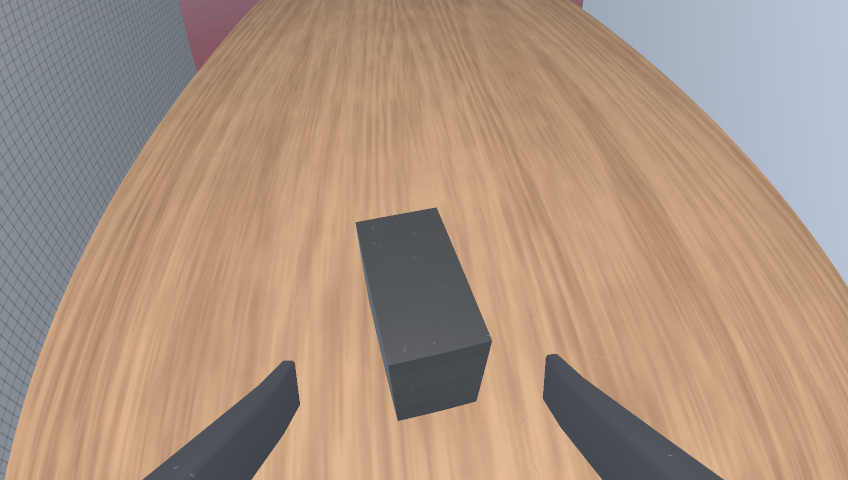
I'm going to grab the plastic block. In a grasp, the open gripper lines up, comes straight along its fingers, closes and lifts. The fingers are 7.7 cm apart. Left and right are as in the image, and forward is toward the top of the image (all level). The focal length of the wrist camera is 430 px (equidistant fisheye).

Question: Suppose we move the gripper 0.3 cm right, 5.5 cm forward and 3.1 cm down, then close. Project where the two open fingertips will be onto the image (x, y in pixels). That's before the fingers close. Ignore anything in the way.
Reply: [340, 300] and [515, 295]

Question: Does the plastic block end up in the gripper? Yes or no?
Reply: Yes

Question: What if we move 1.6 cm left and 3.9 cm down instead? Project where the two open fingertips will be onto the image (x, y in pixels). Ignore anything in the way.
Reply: [283, 422] and [479, 422]

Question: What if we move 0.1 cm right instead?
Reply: [300, 384] and [547, 378]
